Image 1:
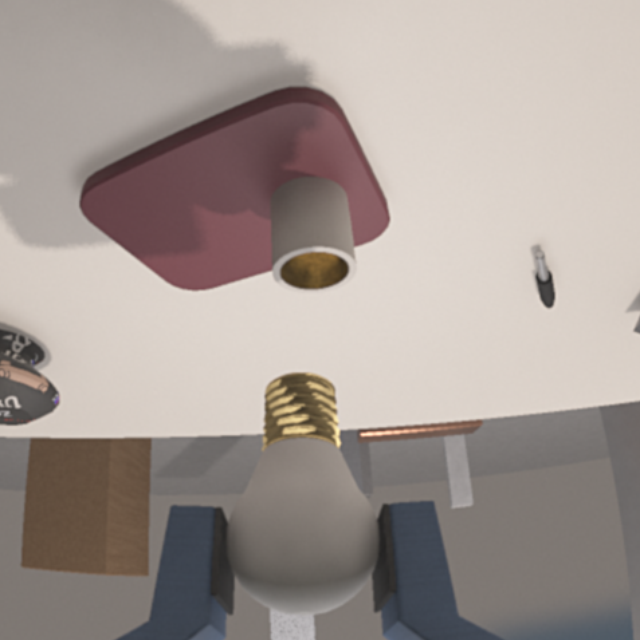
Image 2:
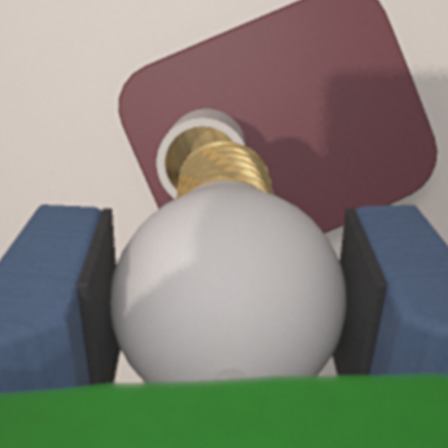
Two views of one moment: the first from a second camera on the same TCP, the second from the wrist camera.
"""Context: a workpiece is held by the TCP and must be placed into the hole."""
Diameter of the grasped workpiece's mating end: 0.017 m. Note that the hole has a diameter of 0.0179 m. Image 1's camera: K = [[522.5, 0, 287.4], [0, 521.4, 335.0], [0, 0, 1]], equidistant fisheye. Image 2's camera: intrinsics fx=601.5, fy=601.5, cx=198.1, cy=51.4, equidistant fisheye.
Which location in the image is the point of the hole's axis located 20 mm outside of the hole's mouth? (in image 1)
(320, 342)
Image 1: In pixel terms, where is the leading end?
(300, 391)
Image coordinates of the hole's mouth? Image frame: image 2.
(202, 163)
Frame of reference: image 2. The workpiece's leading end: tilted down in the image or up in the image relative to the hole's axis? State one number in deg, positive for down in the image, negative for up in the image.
-13.9
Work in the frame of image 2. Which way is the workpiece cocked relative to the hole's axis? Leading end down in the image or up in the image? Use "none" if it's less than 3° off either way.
Up
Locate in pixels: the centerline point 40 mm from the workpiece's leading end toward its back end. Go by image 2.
(228, 320)
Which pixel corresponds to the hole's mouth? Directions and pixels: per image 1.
(314, 271)
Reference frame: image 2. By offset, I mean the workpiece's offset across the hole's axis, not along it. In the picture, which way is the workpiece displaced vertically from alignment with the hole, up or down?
Up
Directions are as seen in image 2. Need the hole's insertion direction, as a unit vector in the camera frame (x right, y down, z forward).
[0.05, 0.00, 1.00]
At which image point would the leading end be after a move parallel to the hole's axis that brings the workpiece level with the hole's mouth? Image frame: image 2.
(225, 153)
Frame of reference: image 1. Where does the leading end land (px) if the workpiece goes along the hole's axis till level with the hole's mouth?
(294, 278)
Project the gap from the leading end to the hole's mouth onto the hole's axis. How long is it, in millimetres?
31 mm
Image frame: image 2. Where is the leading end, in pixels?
(223, 181)
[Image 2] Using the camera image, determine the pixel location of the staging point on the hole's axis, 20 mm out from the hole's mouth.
(197, 182)
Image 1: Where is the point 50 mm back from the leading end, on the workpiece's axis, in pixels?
(303, 609)
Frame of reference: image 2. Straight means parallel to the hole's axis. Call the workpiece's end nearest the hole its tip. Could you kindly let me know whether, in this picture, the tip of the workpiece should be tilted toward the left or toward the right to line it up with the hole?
The tip should be tilted toward the right.
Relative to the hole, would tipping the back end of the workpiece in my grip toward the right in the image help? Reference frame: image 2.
No
